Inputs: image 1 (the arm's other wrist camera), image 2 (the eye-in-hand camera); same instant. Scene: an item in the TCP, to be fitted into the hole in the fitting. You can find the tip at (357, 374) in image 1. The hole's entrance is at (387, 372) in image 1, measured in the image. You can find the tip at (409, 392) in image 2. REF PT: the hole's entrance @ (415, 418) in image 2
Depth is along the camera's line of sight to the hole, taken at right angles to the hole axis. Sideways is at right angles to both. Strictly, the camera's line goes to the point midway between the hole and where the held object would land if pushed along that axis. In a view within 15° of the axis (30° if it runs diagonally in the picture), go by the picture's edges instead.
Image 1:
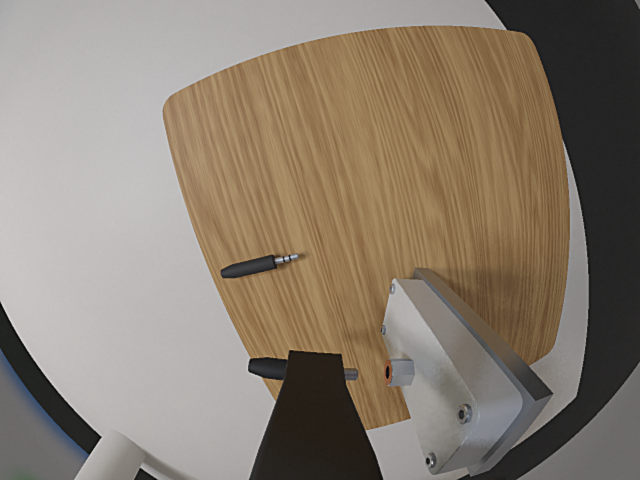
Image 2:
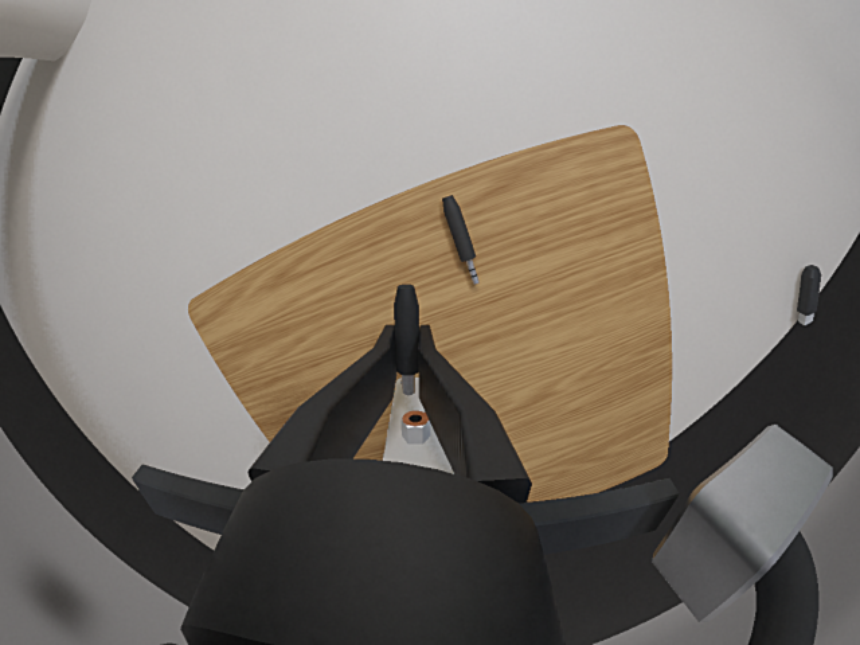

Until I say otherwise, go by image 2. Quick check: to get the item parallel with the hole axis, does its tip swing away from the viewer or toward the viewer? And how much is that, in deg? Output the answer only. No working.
0°
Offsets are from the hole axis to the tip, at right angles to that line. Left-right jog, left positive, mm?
-2.3 mm
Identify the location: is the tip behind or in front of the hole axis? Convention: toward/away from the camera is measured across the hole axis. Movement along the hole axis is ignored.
Behind
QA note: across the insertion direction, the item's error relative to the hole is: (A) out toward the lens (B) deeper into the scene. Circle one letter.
B
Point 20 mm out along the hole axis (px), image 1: (340, 372)
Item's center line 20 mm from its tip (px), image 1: (309, 372)
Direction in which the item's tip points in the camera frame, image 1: [1.00, 0.09, 0.02]
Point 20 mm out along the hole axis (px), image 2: (414, 378)
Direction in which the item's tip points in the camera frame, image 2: [0.00, 0.92, 0.38]
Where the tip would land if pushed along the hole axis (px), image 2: (409, 416)
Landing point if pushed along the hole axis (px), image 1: (385, 374)
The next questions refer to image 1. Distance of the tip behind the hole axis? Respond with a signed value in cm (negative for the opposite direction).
0.27
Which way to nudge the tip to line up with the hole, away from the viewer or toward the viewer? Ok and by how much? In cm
0.27 cm toward
